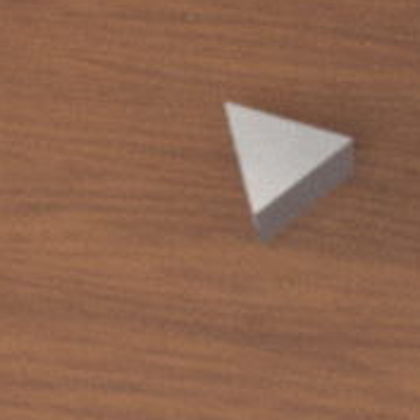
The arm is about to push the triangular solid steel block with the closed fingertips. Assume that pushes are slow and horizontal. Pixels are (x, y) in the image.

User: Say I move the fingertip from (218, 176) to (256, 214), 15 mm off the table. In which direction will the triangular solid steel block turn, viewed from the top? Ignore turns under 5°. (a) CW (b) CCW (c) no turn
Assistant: b
